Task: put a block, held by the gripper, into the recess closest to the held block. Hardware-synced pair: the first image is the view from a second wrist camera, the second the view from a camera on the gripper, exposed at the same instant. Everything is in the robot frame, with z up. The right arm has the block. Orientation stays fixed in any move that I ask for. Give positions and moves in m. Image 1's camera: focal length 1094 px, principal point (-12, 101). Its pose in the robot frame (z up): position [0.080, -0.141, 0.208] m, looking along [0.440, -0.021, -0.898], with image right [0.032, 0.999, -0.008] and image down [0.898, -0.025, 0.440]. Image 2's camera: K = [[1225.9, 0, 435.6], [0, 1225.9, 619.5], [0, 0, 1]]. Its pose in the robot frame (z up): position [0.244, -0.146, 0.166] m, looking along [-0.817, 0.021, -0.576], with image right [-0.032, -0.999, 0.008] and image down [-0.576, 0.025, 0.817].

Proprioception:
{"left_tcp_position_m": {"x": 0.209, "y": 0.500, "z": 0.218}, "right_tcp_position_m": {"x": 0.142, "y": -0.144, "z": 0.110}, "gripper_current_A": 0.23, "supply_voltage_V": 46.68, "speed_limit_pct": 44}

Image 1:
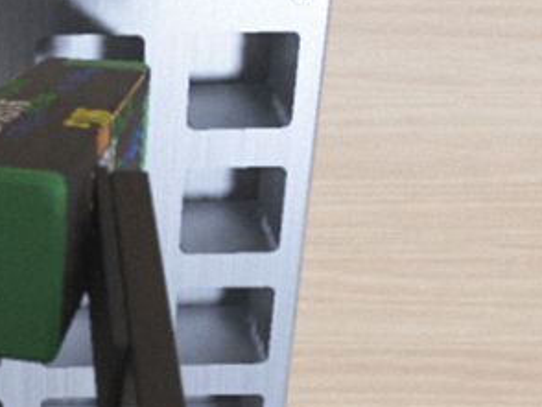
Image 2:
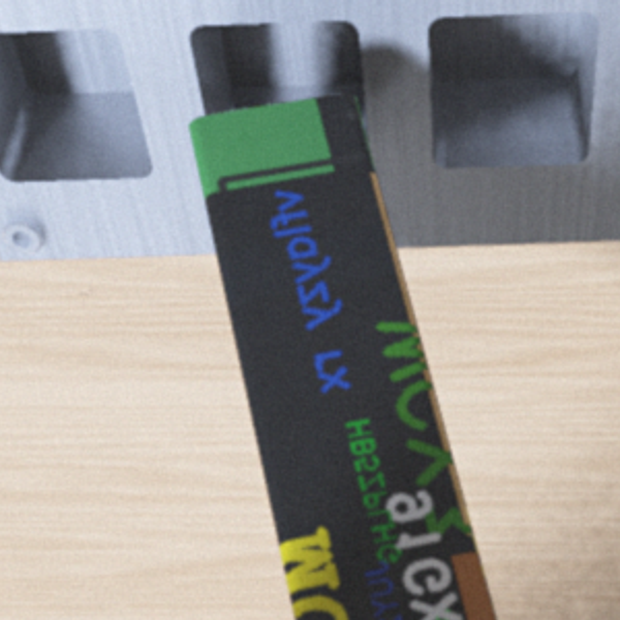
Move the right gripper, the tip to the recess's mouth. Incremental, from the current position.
{"x": 0.000, "y": 0.000, "z": -0.011}
